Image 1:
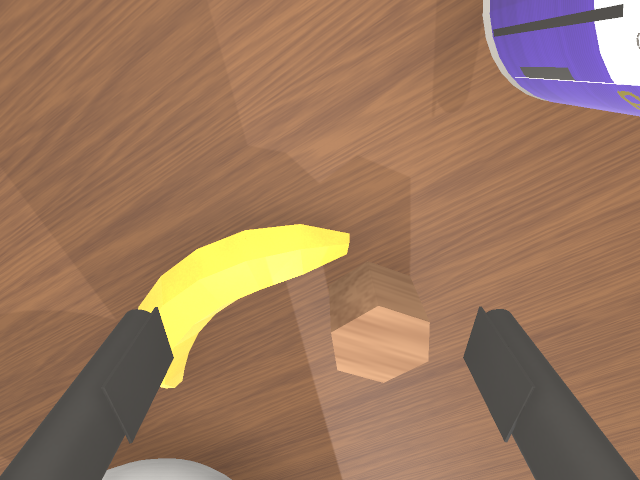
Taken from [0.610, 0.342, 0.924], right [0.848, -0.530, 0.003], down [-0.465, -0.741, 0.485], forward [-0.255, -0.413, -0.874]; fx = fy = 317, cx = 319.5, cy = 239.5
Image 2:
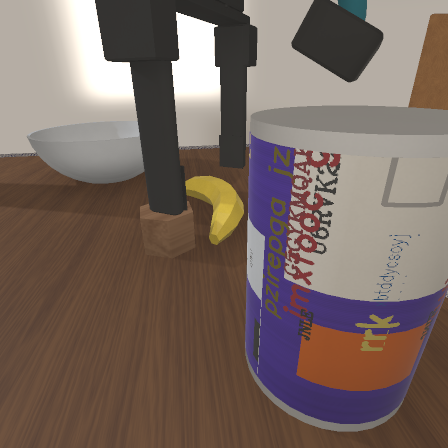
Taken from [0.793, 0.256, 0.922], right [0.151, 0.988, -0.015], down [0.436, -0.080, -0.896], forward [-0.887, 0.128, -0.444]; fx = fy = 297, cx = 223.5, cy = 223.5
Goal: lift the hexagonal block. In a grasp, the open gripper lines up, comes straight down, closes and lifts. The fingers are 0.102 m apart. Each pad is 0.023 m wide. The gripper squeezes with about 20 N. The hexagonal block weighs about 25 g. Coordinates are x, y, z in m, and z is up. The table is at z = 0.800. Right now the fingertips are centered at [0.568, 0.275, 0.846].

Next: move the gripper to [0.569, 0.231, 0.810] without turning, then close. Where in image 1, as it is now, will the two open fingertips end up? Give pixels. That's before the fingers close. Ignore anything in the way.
[264, 335] and [471, 335]

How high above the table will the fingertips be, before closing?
0.010 m

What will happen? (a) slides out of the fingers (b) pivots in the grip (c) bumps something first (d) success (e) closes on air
d

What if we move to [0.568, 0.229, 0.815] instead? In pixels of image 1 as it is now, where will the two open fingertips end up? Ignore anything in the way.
[263, 344] and [475, 344]
